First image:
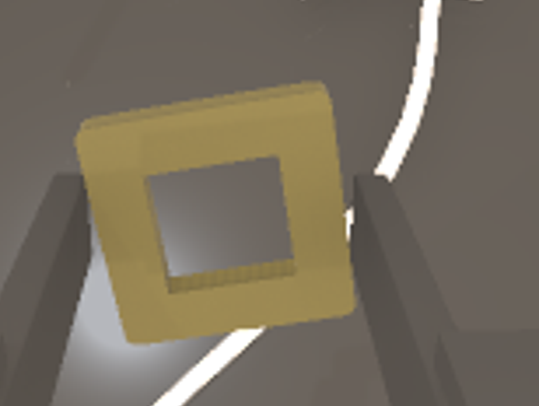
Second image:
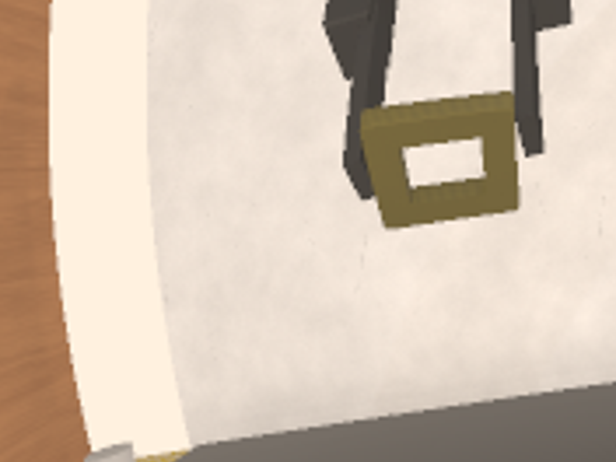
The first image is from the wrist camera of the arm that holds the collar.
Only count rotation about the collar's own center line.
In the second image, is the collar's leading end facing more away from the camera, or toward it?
toward
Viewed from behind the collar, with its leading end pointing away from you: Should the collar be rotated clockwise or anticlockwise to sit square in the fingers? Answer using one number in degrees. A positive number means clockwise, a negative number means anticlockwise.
10
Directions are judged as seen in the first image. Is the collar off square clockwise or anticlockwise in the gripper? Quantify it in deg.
anticlockwise, 10°
